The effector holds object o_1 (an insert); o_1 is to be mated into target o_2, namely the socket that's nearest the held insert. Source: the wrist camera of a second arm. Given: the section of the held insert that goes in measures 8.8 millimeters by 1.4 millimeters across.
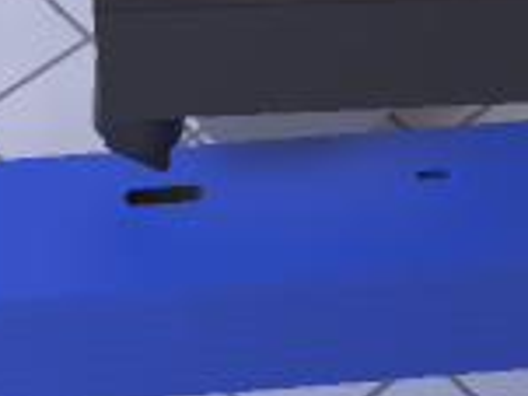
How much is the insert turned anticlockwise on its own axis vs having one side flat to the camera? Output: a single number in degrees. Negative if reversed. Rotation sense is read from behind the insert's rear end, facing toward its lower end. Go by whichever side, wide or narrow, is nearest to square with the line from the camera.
-25
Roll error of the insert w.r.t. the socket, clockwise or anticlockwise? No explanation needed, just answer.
clockwise
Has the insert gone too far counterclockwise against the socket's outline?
No
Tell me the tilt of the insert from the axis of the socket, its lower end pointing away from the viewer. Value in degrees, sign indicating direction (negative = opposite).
-1
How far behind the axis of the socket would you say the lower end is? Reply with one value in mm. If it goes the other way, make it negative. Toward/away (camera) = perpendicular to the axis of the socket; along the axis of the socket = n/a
1.8
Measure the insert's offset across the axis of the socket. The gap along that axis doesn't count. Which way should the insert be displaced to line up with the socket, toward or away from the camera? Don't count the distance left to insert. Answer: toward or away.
toward
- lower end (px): (136, 156)
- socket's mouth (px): (164, 195)
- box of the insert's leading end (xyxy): [104, 140, 168, 173]
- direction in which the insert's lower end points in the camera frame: [-0.06, 0.48, 0.87]
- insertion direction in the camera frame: [0.01, 0.47, 0.88]
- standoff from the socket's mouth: 5.8 mm
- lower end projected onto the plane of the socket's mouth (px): (138, 185)
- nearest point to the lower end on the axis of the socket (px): (163, 167)
